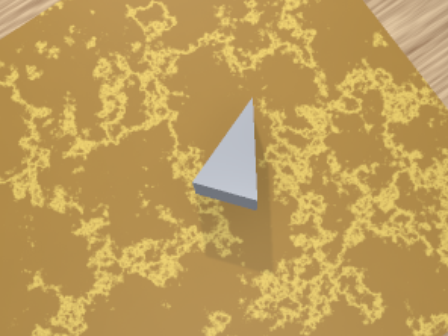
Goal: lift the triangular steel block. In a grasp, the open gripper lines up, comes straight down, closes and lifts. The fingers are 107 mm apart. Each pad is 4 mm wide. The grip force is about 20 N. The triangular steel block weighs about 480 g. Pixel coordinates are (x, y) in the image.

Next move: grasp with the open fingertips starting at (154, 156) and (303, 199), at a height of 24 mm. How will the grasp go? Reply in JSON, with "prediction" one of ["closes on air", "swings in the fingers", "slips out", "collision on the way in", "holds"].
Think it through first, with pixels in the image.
Way in: clear.
The fingers overlap it by 16 mm from their tips.
Width at the pads: 38 mm
Once gripped, the pads press on it about 20° from head-on.
Weight: about 480 g
Center of mass: (234, 166), 10 mm horizontally from the middle of where it's gripped
The pads can hold that.
Answer: {"prediction": "holds"}
